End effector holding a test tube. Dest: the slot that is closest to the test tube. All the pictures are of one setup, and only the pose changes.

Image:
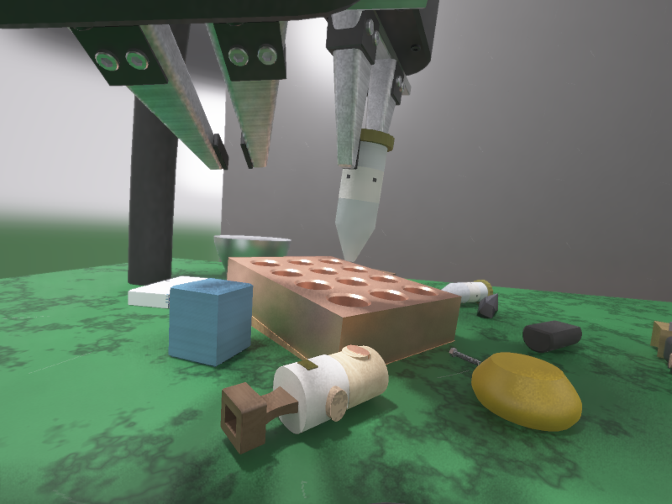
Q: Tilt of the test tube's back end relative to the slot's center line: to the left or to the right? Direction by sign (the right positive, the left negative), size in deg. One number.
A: +2

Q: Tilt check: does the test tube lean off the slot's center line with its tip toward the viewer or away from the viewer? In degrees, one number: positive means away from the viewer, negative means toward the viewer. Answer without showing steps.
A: -1

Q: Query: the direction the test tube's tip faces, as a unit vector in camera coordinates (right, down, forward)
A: [-0.14, 0.98, 0.13]

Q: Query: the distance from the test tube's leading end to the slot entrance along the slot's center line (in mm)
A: 23 mm

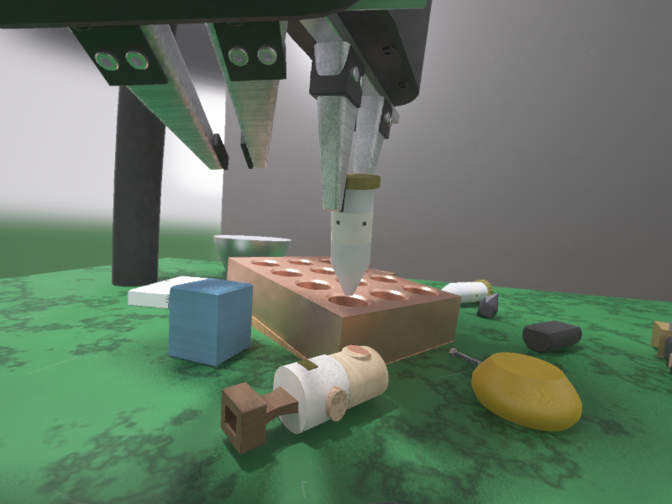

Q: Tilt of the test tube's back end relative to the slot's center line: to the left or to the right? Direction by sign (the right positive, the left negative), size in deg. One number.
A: -4

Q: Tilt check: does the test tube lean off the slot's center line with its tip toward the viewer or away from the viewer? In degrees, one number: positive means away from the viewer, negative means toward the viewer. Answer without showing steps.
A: +11

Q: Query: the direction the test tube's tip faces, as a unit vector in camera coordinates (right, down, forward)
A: [-0.02, 0.95, 0.32]

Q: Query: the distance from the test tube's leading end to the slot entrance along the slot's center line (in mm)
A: 3 mm
